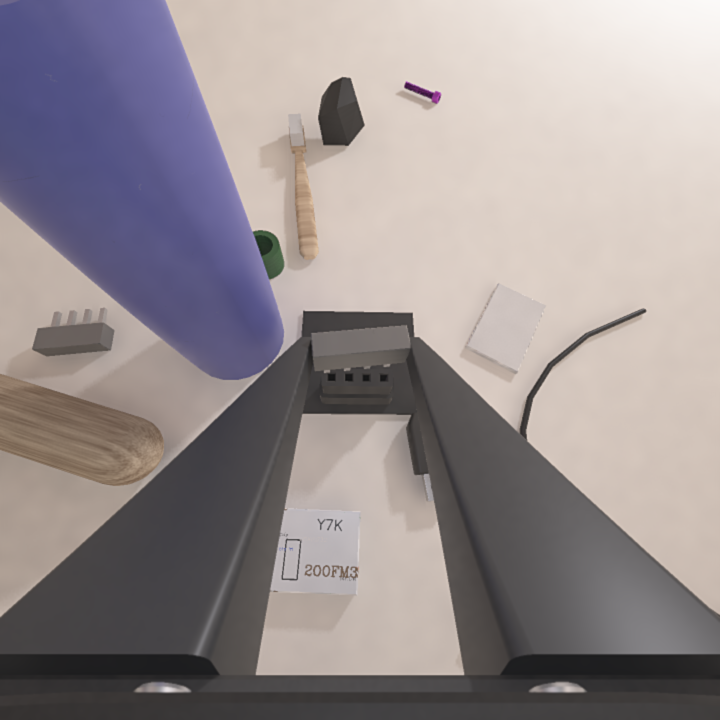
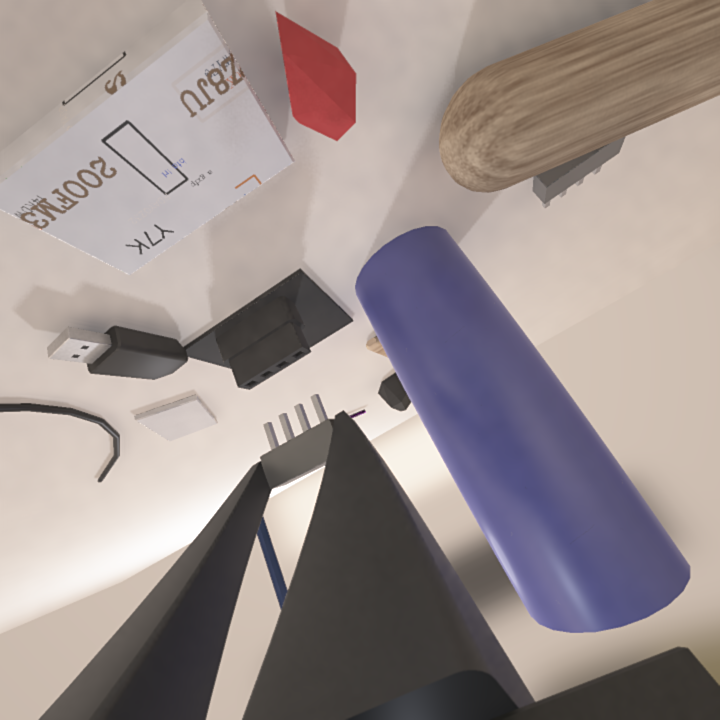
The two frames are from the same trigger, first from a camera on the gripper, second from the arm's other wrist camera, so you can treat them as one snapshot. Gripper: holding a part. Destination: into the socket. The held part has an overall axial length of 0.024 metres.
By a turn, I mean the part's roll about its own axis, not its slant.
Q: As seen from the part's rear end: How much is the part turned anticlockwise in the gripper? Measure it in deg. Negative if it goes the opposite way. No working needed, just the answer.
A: +7.6
